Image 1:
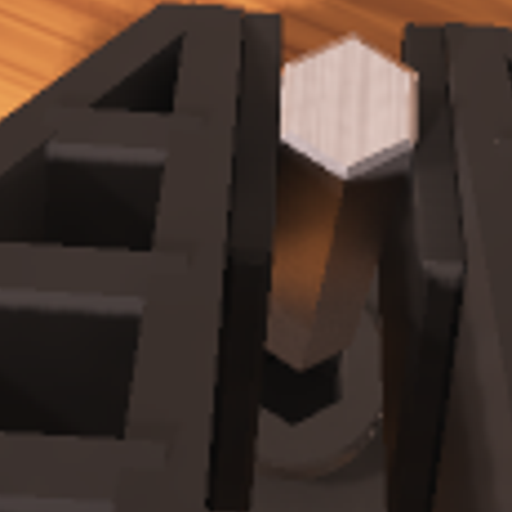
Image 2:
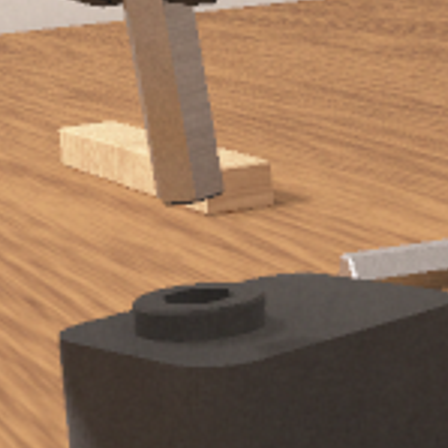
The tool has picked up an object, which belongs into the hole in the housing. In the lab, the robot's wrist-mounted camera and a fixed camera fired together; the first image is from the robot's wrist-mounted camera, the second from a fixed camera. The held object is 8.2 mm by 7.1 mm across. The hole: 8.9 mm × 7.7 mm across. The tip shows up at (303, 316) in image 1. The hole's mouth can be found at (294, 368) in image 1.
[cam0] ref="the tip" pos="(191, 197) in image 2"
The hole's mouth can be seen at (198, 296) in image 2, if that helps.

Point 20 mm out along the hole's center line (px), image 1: (311, 276)
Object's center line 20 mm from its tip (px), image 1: (320, 241)
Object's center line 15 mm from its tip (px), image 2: (168, 66)
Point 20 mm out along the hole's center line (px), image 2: (182, 120)
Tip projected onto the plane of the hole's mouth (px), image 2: (199, 295)
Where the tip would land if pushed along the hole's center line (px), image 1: (294, 365)
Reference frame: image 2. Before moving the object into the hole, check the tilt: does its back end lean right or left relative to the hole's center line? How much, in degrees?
4.7° left
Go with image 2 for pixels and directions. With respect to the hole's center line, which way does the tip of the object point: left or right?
Right
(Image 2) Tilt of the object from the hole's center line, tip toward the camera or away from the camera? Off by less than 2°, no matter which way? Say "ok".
Away
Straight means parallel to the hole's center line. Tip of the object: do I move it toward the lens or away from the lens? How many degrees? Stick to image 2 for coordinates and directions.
Toward the lens, 3.4°
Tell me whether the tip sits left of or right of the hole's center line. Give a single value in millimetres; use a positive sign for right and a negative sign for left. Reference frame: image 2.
0
